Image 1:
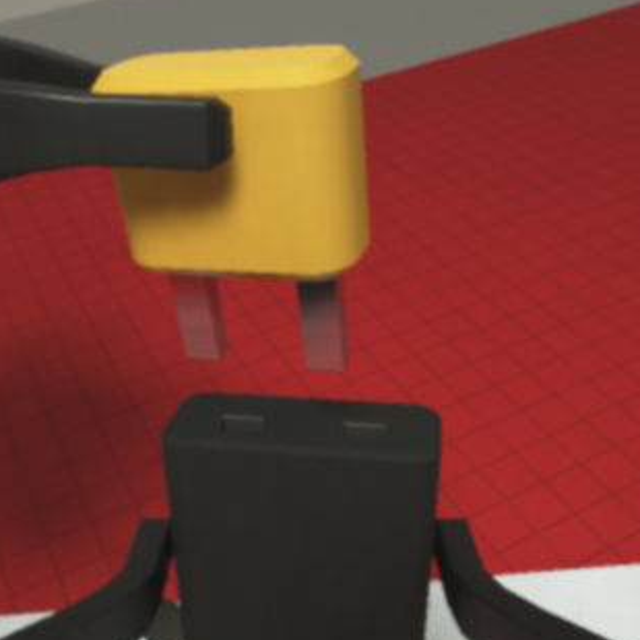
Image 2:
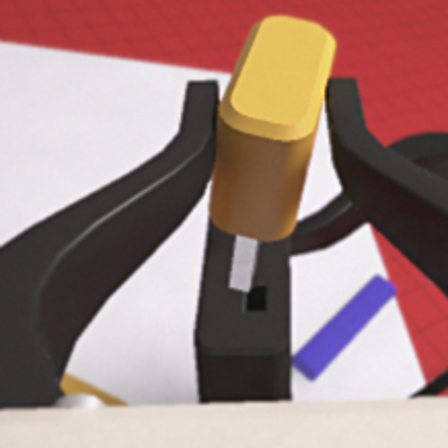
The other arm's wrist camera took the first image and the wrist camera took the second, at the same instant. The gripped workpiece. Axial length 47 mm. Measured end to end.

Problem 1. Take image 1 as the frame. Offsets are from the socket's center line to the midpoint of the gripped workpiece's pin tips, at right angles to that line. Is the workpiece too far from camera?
Yes

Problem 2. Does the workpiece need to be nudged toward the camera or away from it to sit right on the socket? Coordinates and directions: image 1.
Toward it

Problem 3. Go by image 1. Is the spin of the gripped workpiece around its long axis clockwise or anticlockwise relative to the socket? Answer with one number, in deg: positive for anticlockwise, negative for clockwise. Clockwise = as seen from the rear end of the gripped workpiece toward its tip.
-11

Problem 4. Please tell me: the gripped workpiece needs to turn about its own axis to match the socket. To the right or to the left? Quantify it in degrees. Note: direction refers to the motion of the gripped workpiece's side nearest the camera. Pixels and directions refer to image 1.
11 degrees right

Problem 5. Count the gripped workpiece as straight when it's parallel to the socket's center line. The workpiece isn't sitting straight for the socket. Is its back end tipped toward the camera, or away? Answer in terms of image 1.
Toward

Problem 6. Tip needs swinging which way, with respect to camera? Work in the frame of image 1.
Toward the camera.

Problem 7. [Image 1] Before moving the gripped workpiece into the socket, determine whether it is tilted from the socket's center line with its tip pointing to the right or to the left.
right

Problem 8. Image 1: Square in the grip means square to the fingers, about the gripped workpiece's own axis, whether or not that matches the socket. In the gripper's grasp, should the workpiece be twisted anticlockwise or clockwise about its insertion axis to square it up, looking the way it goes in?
Anticlockwise
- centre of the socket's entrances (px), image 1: (301, 426)
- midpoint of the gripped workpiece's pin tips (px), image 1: (266, 360)
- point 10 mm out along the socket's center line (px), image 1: (300, 374)
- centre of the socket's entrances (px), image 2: (257, 258)
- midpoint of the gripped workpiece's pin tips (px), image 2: (254, 237)
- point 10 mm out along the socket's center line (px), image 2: (256, 225)
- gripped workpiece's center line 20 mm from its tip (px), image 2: (265, 169)
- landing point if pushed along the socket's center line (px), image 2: (256, 278)
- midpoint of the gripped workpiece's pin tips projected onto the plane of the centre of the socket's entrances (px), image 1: (269, 424)
